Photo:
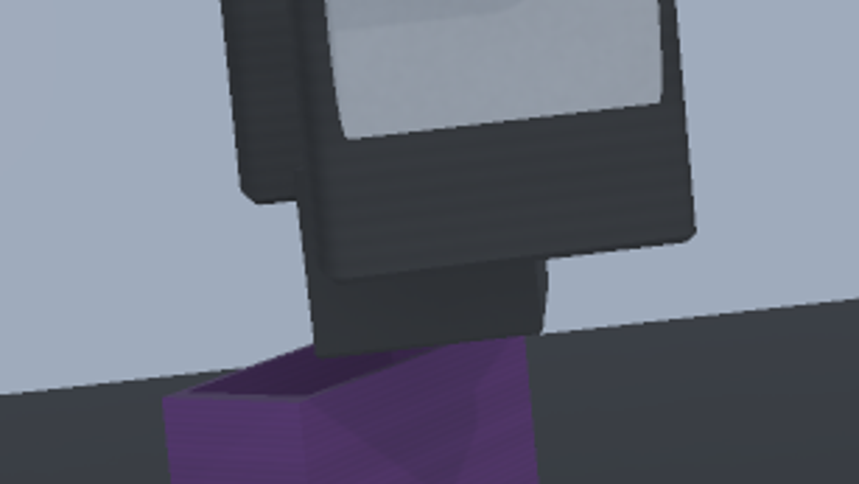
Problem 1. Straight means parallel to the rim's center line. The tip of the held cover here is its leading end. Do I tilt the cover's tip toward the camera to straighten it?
No.
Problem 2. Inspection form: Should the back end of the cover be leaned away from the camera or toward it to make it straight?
The back end should be leaned 4° toward the camera.
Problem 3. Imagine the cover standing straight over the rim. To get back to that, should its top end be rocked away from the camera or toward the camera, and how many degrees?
Toward the camera, 4 degrees.
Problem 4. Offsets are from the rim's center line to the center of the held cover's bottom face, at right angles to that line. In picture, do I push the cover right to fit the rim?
No
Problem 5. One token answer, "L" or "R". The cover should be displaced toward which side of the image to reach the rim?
L
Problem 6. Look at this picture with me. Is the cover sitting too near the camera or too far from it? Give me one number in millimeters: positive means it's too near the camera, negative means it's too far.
-2.6 mm
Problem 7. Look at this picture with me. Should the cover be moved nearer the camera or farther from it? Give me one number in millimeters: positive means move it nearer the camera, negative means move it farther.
+2.6 mm
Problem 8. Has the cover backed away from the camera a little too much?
Yes
